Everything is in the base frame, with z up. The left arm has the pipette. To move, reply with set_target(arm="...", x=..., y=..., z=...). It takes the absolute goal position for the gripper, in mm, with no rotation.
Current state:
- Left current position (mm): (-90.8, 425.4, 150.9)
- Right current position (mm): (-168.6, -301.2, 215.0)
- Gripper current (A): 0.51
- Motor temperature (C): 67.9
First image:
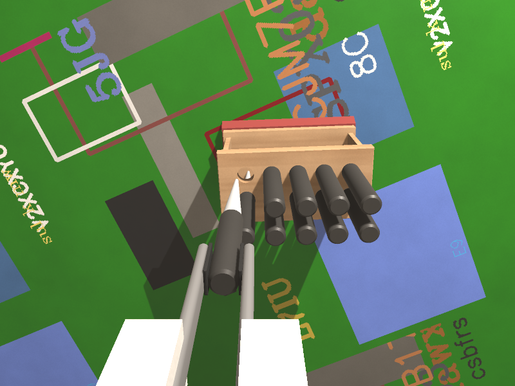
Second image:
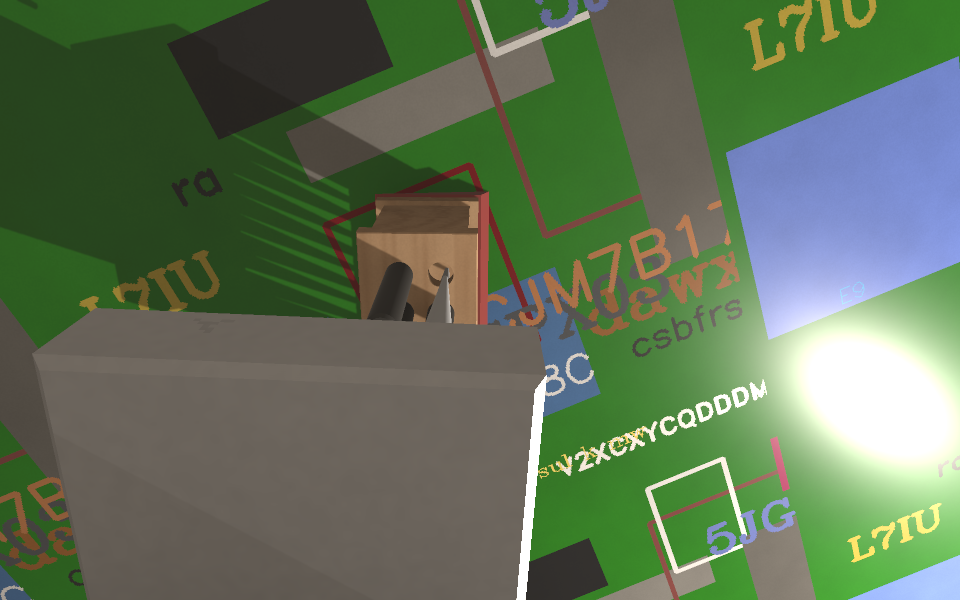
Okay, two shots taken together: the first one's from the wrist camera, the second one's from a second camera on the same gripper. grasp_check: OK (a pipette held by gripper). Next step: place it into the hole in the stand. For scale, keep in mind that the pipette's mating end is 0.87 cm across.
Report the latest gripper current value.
0.51 A

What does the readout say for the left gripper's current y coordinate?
425.4 mm
